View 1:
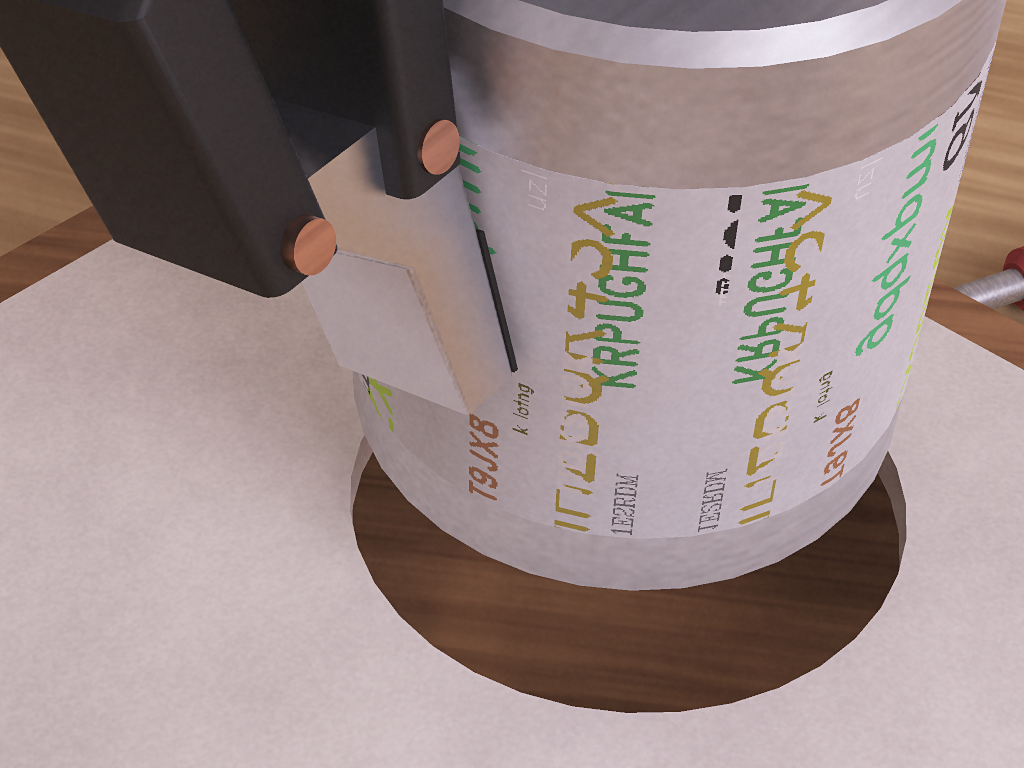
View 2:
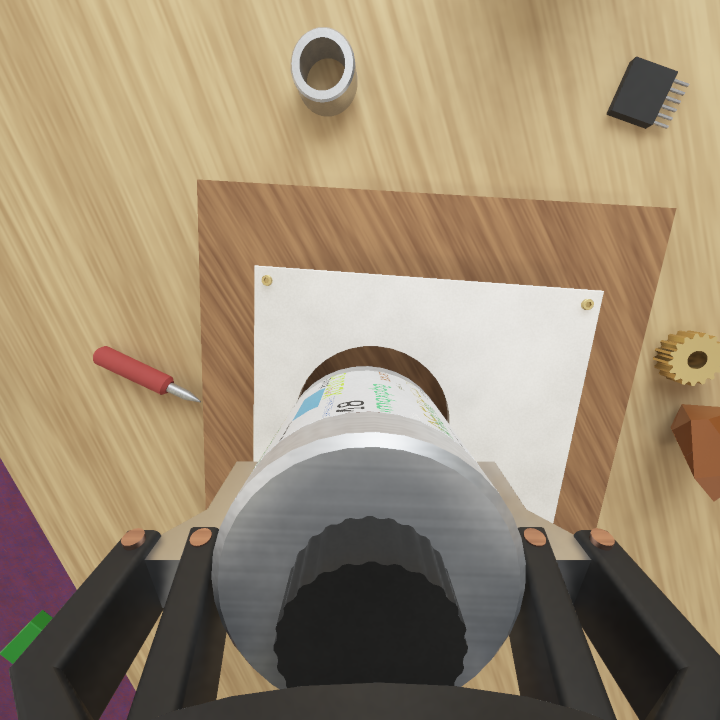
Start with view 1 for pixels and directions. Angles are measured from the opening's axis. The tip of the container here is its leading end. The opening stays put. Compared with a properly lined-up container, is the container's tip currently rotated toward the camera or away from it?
The tip is rotated 5° away from the camera.
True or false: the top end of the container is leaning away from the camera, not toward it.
False
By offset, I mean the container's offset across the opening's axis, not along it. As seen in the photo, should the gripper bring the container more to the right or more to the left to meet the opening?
It should bring it more to the right.
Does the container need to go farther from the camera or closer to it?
Closer to the camera, by 3.6 mm.
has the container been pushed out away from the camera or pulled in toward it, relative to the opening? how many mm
pushed out away from the camera, 3.6 mm
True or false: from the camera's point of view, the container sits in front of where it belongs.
False
